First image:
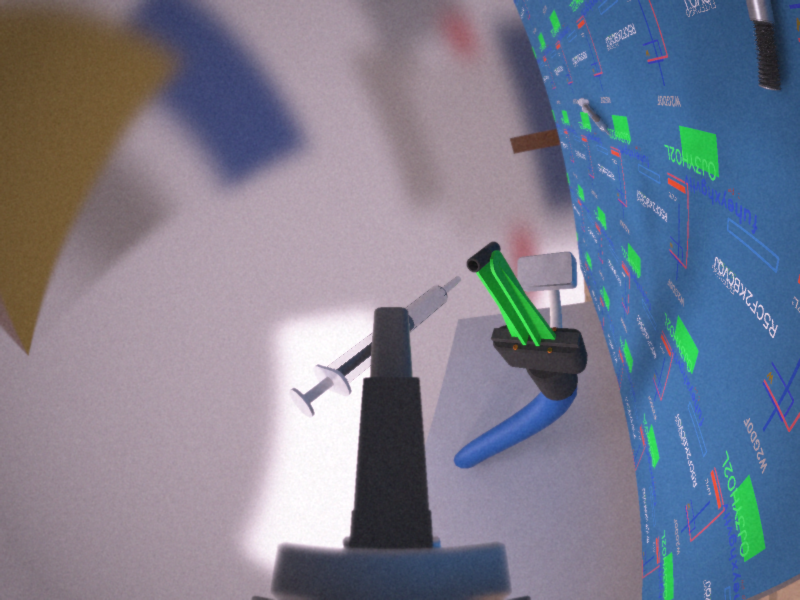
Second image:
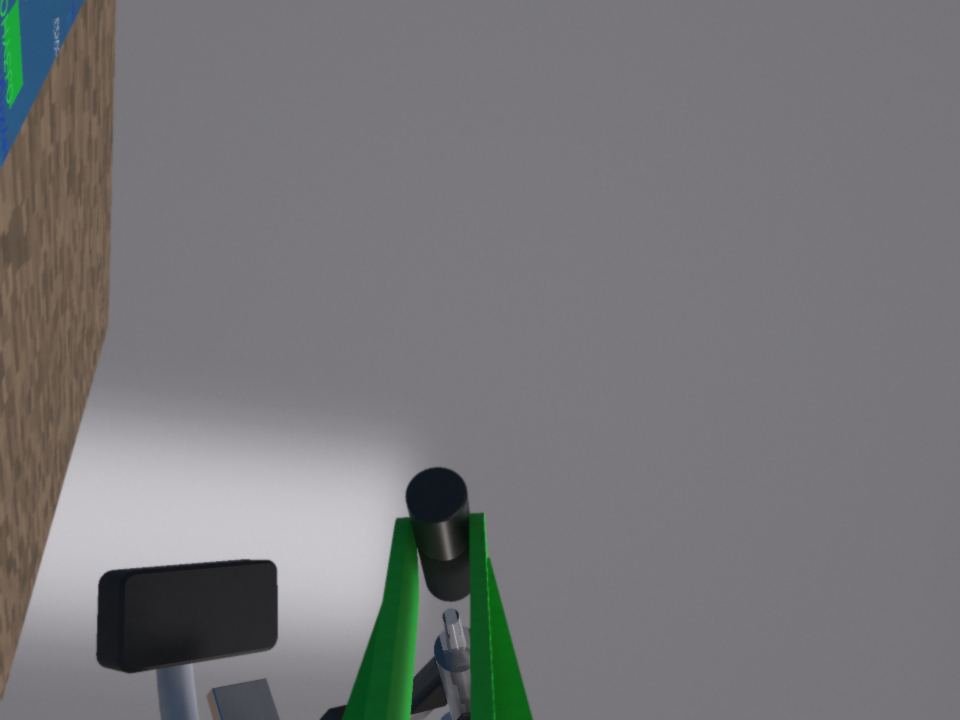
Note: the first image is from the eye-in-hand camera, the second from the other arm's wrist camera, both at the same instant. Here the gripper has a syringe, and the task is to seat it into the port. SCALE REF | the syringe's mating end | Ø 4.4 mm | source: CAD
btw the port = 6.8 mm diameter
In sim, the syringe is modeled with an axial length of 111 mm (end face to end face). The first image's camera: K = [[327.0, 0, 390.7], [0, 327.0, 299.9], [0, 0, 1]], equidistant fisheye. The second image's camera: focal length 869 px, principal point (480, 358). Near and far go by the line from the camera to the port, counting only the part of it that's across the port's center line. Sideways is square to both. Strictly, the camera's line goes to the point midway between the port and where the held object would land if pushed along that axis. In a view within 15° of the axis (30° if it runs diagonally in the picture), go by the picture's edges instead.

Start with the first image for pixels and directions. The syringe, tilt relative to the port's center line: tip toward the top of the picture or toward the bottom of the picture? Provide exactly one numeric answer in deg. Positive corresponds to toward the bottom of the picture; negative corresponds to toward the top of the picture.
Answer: 0.0
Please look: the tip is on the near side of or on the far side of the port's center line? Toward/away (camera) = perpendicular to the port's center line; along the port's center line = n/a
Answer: Near side
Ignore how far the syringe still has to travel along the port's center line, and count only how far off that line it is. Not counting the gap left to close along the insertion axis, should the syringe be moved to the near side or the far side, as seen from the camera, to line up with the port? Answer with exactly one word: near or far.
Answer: far
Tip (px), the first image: (458, 278)
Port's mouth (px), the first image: (472, 265)
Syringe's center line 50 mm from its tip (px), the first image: (404, 322)
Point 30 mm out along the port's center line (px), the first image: (448, 285)
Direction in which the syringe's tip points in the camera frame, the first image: [0.64, -0.45, 0.63]
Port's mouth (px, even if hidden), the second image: (451, 577)
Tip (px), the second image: (450, 616)
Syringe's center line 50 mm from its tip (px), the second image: (464, 686)
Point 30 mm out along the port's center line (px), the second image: (461, 631)
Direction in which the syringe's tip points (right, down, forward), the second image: [-0.04, -0.59, -0.80]
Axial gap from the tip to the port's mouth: 20.9 mm
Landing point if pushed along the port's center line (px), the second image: (442, 576)
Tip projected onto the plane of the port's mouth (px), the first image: (475, 265)
